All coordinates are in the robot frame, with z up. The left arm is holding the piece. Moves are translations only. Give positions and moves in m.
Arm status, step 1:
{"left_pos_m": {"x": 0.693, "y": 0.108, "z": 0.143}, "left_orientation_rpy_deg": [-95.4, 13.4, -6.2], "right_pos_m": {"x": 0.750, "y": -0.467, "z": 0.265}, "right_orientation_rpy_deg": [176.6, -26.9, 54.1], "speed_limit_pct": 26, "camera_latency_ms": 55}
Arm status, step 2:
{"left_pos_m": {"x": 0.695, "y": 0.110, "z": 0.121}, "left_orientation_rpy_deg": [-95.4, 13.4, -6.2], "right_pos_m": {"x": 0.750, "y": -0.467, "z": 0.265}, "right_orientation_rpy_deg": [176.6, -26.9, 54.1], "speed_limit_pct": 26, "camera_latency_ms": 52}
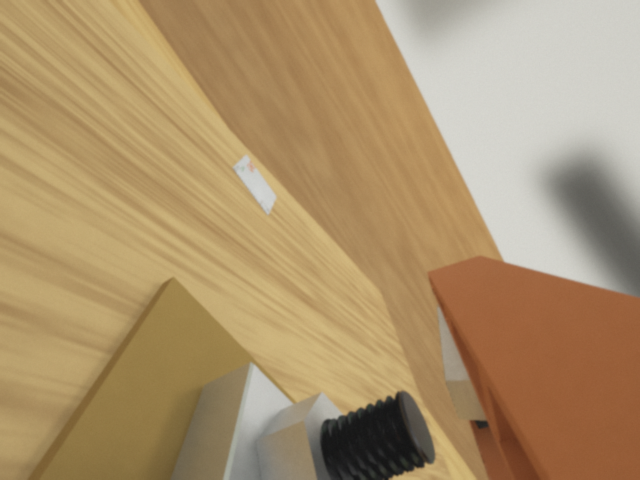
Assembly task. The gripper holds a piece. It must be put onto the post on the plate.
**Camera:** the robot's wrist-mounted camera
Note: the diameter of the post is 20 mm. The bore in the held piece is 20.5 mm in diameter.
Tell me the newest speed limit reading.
26%

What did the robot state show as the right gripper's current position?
{"x": 0.750, "y": -0.467, "z": 0.265}

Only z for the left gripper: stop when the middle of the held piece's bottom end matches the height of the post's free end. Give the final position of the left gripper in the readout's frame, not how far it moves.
{"x": 0.695, "y": 0.110, "z": 0.105}
